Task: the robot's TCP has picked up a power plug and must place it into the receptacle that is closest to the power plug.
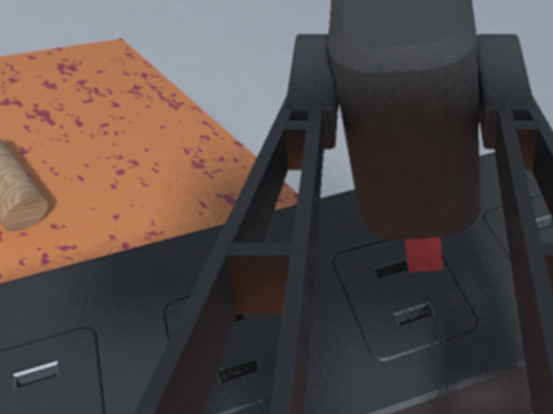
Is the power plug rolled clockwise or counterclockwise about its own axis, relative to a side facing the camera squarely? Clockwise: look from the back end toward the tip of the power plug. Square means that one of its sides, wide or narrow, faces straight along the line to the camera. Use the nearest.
clockwise
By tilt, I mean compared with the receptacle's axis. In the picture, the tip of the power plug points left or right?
right
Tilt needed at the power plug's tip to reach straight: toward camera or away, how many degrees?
Toward, 6°
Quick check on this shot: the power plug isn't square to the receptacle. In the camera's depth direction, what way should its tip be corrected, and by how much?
Toward the camera, 6°
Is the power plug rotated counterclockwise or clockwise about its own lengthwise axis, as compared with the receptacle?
clockwise
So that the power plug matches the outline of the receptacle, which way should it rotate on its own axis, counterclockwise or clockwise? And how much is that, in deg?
counterclockwise, 21 degrees
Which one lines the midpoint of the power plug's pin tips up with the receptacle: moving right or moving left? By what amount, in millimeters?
left, 4.0 mm
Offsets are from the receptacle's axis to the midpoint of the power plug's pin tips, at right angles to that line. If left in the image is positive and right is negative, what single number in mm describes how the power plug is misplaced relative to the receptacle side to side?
-4.0 mm
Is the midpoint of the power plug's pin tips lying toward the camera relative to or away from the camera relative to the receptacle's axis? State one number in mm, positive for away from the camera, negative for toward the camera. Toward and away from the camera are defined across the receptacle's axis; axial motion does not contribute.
-3.8
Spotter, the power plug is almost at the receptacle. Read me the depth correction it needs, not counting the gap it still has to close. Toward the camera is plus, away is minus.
-3.8 mm
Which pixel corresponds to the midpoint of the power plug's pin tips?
(424, 240)
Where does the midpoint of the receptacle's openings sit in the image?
(402, 290)
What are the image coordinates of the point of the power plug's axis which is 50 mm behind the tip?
(404, 47)
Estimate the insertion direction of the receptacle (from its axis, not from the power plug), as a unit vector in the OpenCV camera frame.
[0.00, 0.82, 0.58]
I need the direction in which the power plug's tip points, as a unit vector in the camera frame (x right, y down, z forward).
[0.09, 0.75, 0.66]
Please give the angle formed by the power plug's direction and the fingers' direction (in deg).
84 degrees
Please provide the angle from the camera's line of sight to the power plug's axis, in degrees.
36 degrees
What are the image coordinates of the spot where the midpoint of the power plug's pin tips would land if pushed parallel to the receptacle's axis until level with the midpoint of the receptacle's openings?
(421, 306)
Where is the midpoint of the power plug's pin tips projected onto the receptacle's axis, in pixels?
(404, 225)
